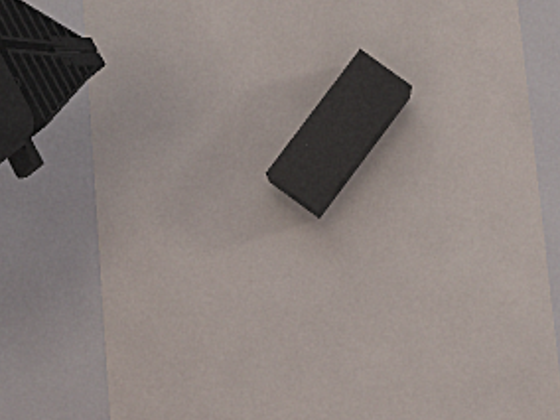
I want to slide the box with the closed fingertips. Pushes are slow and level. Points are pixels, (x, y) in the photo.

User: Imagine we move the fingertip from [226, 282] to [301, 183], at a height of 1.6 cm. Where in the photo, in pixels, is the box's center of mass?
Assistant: [339, 134]

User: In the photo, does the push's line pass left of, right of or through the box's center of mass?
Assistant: Through it

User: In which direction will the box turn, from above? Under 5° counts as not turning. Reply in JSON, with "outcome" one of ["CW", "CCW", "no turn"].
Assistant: {"outcome": "no turn"}
